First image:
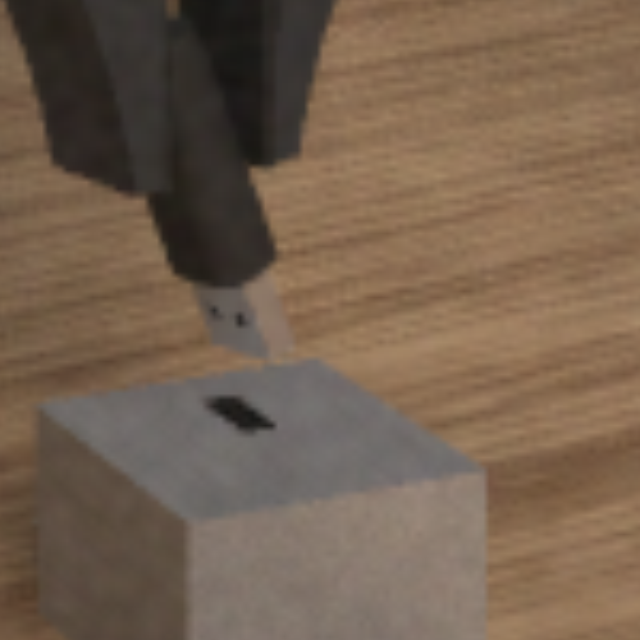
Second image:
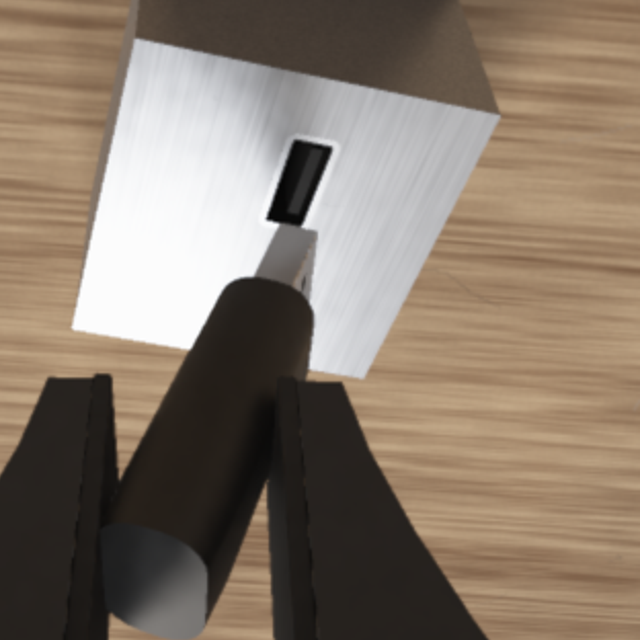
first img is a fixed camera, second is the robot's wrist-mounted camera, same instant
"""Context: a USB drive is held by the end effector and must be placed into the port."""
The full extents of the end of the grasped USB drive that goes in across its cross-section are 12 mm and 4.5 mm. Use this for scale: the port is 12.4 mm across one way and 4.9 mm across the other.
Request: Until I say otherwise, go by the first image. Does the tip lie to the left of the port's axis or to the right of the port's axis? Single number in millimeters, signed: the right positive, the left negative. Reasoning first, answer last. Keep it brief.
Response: Tip at (254, 345), port at (238, 413)
Gap along the axis ≈ 10.6 mm
Pushed straight in, it lands at (254, 423)
Its miss has a component of 15.5 px to the right
Scale that way ≈ 7.82 px/mm
Offset = 15.5 / 7.82 = 2.0 mm
Answer: 2.0
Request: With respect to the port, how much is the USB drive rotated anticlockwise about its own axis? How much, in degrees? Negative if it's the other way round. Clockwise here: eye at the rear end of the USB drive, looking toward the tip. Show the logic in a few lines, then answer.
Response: Across its tip, its midline runs from (241, 354) to (266, 336)
Matched to the port, that would run from (239, 353) to (268, 337)
So it's rolled about 13° anticlockwise
Answer: 13
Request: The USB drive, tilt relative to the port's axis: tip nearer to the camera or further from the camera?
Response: Further
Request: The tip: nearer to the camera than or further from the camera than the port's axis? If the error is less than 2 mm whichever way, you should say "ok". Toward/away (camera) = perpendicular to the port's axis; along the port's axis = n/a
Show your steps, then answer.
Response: The first image: tip at (254, 345), port at (238, 413)
The second image: tip at (294, 269), port at (298, 184)
Let g be the gap along the axis, d the offset away from the first image's camera, and s the offset to the right in the first image
s ≈ 2.0 mm
In the first image it looks 8.7 mm out along the axis: 0.93 g + 0.36 d = 8.7
In the second image it looks -1.4 mm across the axis (right is positive): 0.76 d + 0.65 s = -1.4
Solving: g = 10.7 mm, d = -3.6 mm
Answer: Nearer
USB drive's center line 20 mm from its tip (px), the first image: (206, 210)
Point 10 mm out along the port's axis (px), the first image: (238, 340)
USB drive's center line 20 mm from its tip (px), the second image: (243, 381)
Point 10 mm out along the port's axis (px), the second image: (303, 239)
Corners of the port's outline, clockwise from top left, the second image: (293, 137), (334, 146), (302, 228), (263, 221)
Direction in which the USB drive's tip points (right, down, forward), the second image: [0.34, -0.60, 0.72]
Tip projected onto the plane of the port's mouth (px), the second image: (289, 211)
